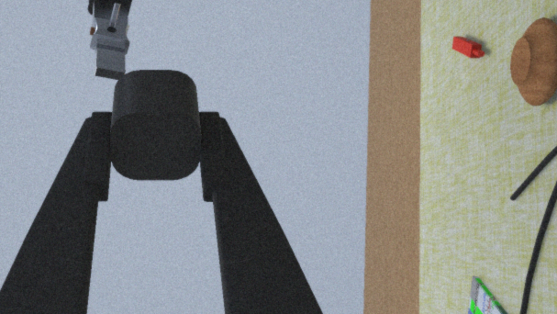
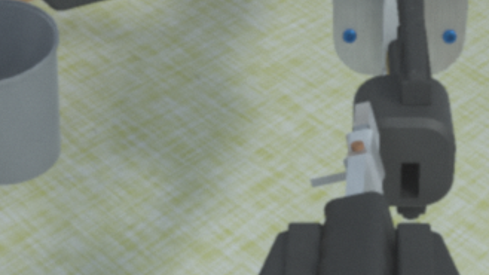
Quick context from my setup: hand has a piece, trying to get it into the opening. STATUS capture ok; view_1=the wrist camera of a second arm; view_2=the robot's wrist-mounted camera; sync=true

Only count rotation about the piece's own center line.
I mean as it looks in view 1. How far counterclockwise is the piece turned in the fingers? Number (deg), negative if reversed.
-14.9
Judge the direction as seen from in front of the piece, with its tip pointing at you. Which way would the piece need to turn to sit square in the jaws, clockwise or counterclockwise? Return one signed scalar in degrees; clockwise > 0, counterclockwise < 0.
-14.9
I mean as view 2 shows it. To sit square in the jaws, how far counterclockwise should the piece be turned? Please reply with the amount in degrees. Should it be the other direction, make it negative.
-14.9
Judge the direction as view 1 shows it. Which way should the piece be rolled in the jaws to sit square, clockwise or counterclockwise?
counterclockwise
